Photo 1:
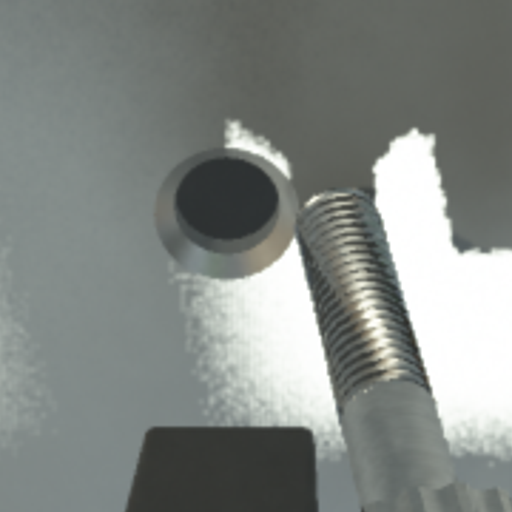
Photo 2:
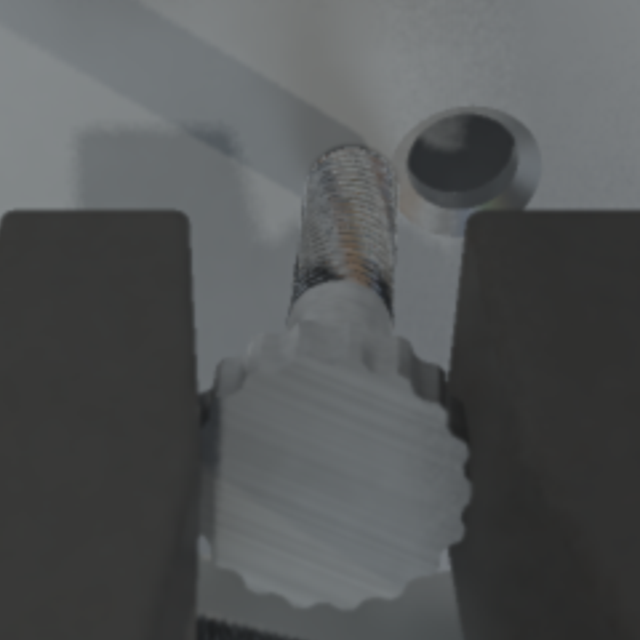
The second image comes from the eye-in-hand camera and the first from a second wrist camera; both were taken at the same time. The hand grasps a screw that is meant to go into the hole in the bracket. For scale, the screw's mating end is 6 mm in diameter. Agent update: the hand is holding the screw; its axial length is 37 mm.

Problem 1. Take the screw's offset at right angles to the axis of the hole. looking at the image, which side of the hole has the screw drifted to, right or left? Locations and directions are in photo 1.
right

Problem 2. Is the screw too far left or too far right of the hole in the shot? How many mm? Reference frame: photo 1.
Right, 7.3 mm

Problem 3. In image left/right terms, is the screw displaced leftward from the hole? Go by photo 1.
No

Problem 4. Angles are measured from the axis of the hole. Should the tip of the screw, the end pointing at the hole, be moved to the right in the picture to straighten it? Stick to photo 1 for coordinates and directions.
Yes

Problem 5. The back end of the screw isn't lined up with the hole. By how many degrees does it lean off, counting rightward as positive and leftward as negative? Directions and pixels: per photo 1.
+7°

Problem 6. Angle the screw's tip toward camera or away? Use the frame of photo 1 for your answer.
away

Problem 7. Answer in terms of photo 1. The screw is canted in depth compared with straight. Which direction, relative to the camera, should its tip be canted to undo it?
Away from the camera
